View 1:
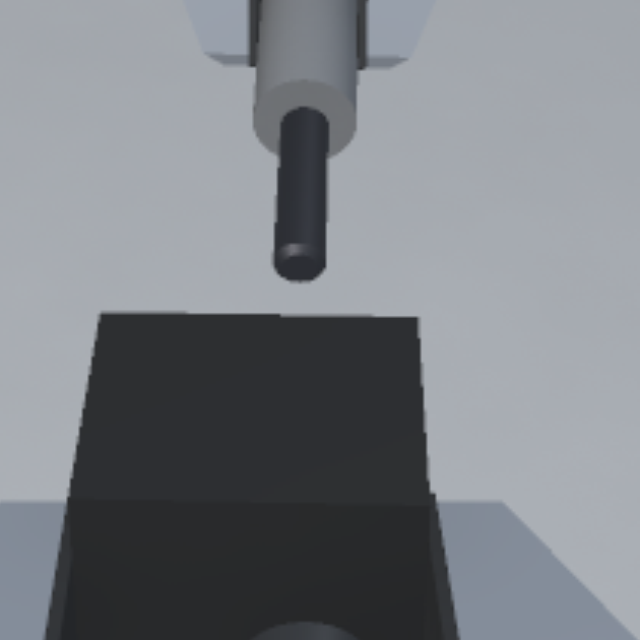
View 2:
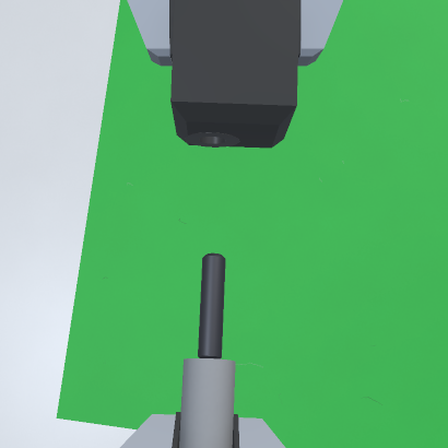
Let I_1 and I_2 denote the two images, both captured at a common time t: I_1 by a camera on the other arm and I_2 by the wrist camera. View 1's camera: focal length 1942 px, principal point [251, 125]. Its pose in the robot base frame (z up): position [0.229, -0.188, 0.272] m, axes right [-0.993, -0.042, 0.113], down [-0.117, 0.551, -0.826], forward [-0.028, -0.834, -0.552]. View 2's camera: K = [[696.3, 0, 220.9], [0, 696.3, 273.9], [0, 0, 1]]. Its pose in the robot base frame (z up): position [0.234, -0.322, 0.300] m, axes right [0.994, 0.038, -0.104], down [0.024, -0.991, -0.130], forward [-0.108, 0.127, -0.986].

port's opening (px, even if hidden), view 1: [309, 451]
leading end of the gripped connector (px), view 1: [299, 268]
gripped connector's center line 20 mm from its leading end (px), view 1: [305, 107]
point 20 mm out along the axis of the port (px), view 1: [312, 278]
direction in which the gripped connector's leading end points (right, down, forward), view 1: [-0.04, 0.61, -0.79]
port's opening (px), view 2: [212, 140]
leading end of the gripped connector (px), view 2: [214, 255]
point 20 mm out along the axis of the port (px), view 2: [208, 254]
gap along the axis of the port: 20.2 mm
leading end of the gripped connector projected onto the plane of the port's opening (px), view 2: [218, 139]
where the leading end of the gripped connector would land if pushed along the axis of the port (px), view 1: [294, 442]
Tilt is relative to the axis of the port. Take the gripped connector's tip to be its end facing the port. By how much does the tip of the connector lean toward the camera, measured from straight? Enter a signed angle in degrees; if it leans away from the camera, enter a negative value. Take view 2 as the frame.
-7°
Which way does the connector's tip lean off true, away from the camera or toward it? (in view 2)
Away
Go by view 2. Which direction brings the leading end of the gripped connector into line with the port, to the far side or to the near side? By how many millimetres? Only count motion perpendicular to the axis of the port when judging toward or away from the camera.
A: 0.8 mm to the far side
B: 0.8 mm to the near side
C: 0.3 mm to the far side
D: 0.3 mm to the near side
A
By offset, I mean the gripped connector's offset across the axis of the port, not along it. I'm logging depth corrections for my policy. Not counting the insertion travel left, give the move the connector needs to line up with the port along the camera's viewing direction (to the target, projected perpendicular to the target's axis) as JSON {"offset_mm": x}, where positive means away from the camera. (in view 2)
{"offset_mm": 0.8}
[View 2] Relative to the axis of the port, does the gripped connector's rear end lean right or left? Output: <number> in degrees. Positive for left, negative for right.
1
